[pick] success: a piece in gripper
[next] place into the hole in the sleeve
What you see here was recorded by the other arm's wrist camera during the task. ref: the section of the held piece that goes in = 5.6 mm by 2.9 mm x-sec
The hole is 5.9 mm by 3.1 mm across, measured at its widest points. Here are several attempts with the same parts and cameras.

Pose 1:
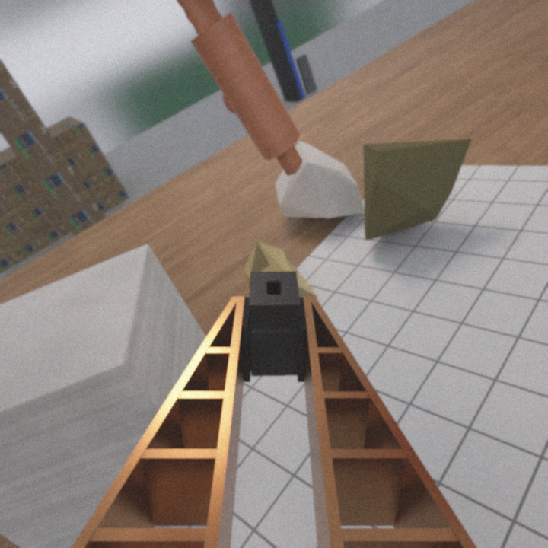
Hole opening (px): (274,287)
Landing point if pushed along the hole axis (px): (292,272)
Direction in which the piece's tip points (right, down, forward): [0.51, 0.73, 0.46]

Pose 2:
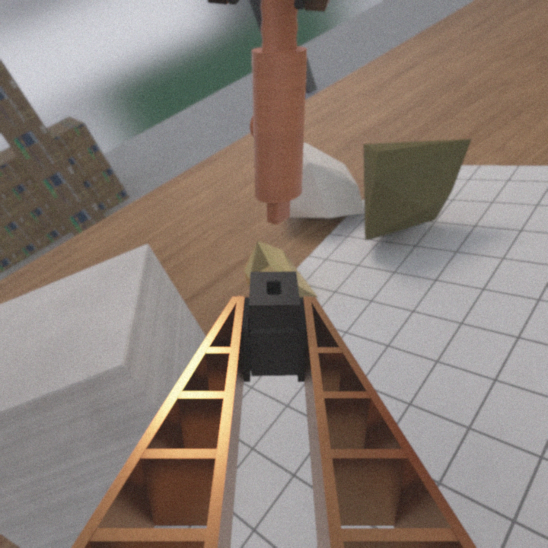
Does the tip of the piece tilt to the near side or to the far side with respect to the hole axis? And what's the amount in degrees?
0.0°
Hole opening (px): (274,287)
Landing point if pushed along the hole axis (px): (277,296)
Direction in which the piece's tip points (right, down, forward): [0.00, 0.85, 0.53]

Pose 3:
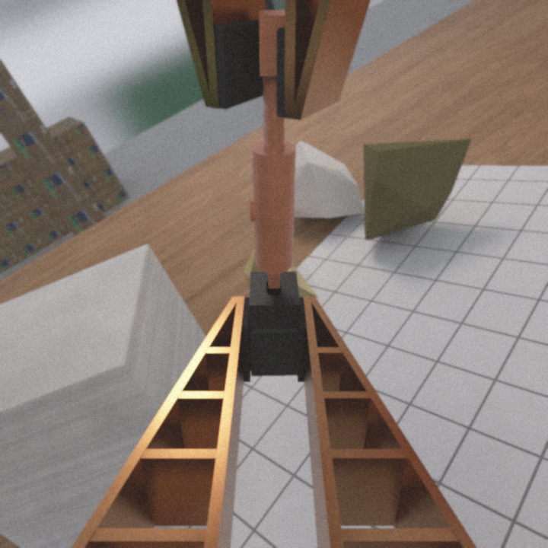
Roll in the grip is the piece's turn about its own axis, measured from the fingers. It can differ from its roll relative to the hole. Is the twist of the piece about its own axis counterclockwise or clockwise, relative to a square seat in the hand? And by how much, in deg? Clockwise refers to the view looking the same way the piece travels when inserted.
30.5° counterclockwise
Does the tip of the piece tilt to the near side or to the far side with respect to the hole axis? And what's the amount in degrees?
0.1° to the far side
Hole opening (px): (274,287)
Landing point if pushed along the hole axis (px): (274,287)
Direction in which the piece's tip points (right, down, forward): [0.00, 0.84, 0.54]

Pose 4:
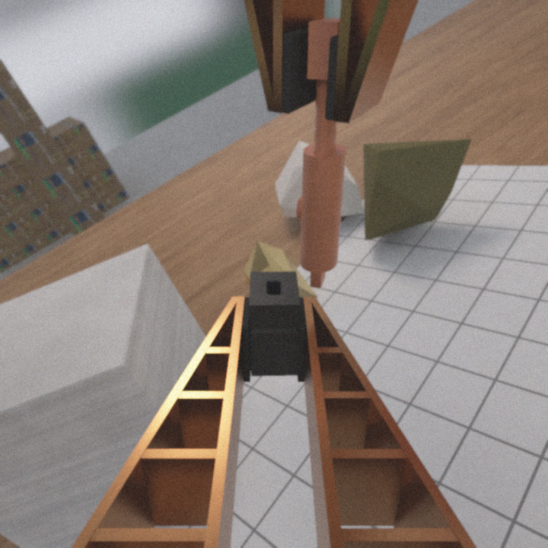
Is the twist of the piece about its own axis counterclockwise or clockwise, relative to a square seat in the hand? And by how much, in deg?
11.8° counterclockwise
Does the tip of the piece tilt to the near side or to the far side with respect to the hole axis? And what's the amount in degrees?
1.3° to the near side
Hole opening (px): (274,287)
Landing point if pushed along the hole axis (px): (317,283)
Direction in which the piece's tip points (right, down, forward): [0.00, 0.86, 0.51]

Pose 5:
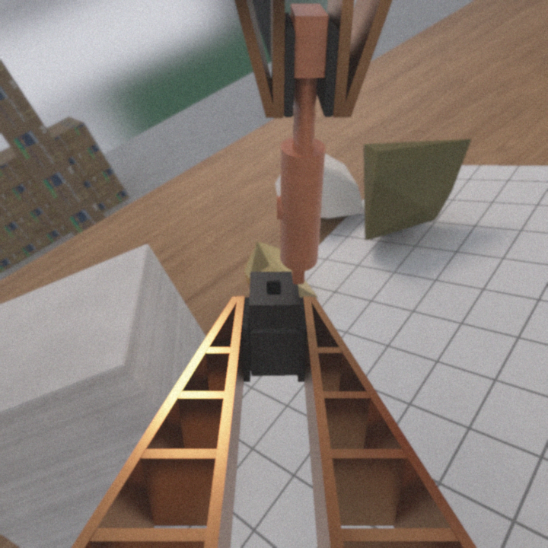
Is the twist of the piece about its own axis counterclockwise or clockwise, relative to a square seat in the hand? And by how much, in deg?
0.0°
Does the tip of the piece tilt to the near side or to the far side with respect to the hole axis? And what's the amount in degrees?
4.6° to the far side
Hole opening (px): (274,287)
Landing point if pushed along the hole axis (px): (297,285)
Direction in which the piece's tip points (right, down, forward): [0.00, 0.80, 0.60]

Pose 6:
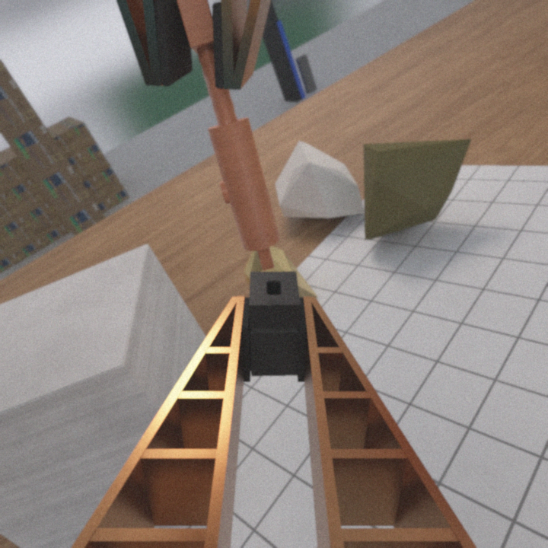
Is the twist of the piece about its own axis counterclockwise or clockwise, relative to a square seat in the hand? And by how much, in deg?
9.6° counterclockwise
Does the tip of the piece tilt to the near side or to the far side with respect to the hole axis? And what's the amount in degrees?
10.4° to the near side
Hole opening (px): (274,287)
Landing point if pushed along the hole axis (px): (268,289)
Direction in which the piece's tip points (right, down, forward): [0.25, 0.90, 0.36]

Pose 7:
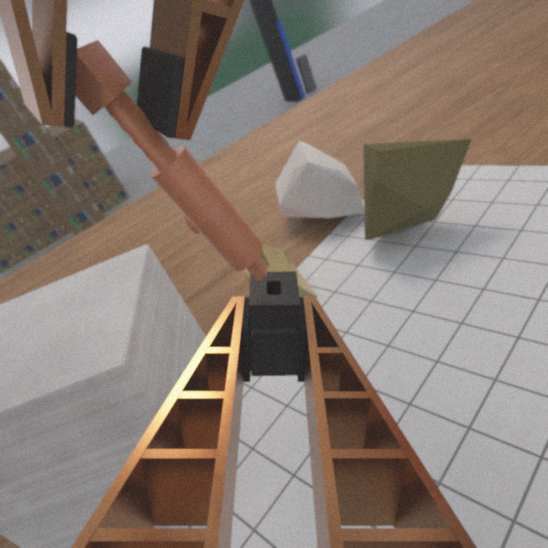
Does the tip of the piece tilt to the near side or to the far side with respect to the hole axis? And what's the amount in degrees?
1.1° to the far side
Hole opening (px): (274,287)
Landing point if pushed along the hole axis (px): (262,292)
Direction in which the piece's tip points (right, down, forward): [0.57, 0.68, 0.46]

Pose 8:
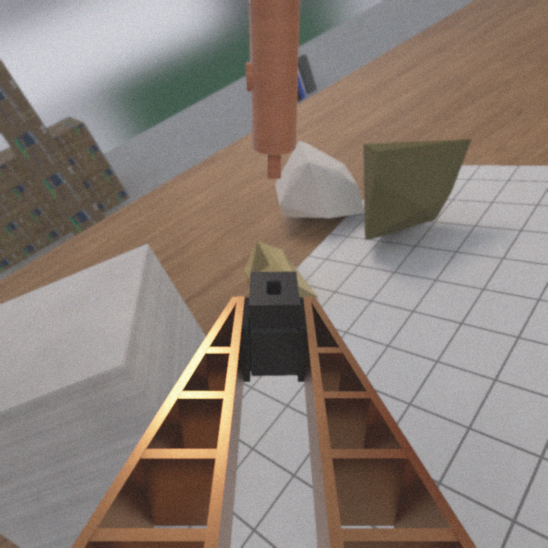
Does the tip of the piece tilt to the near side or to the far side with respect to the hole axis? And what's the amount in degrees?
0.0°
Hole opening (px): (274,287)
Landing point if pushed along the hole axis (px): (274,287)
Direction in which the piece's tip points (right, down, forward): [0.00, 0.85, 0.53]
